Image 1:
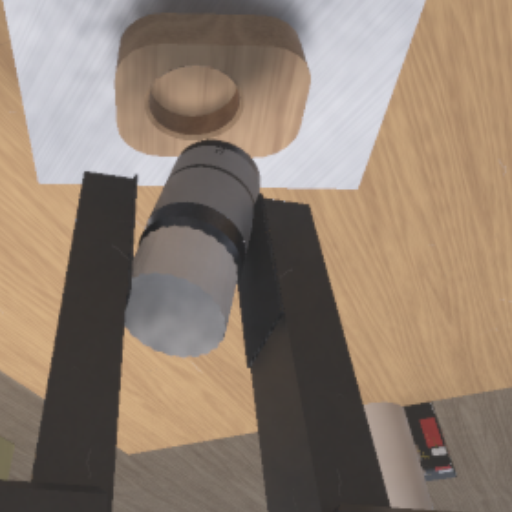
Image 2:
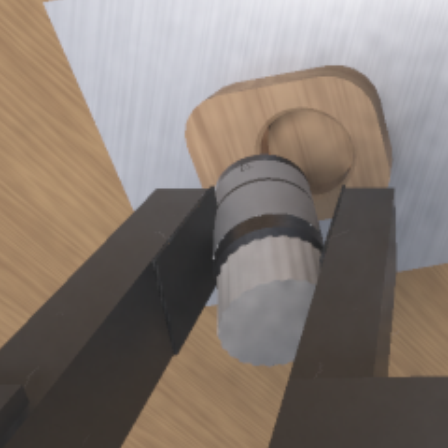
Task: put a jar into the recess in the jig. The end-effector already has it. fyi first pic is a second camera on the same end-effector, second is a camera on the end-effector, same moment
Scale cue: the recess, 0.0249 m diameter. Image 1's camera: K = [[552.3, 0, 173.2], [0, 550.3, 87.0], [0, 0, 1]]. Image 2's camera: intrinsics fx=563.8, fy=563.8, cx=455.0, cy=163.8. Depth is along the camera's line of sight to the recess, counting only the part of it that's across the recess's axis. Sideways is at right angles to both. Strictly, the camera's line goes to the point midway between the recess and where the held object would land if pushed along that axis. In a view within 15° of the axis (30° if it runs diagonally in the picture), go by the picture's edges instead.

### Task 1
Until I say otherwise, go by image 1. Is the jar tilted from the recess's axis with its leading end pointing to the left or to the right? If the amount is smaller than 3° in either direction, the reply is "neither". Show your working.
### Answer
Leading end at [218, 172]
30 mm back along its center line: [189, 259]
If it were straight, that would be at [227, 285]
The difference has a component of 37.1 px to the left
At about 5.12 px/mm, that's 37.1 / 5.12 = 7.2 mm
Its tail end leans asin(7.2 / 30) = 14° that way, so its leading end points to the right
Final answer: right
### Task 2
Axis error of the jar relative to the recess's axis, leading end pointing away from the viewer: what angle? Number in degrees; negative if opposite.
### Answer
+14
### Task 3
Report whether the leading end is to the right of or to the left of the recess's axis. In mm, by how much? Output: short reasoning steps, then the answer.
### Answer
Leading end at [218, 172], recess at [194, 104]
Gap along the axis ≈ 23.1 mm
Pushed straight in, it lands at [213, 109]
Its miss has a component of 18.8 px to the right
Scale that way ≈ 3.69 px/mm
Offset = 18.8 / 3.69 = 5.1 mm
Final answer: right, 5.1 mm
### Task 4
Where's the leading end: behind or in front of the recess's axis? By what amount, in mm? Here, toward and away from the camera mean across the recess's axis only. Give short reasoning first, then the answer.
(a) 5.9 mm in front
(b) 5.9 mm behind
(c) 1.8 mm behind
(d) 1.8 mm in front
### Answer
Image 1: leading end at [218, 172], recess at [194, 104]
Image 2: leading end at [262, 189], recess at [305, 155]
Let g be the gap along the axis, d the offset away from image 1's camera, and s the offset to the right in image 1
s ≈ 5.1 mm
In image 1 it looks 16.5 mm out along the axis: 0.66 g + 0.75 d - 0.02 s = 16.5
In image 2 it looks 11.6 mm out along the axis: 0.4 g - 0.61 d + 0.68 s = 11.6
Solving: g = 23.1 mm, d = 1.8 mm
Final answer: c
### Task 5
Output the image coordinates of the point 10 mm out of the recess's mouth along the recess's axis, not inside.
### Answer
[195, 130]
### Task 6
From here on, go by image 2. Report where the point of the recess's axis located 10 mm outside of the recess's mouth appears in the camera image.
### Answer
[298, 169]
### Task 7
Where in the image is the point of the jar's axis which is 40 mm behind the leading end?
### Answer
[277, 307]
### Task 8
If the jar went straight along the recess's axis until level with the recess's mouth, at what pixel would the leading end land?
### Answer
[285, 154]
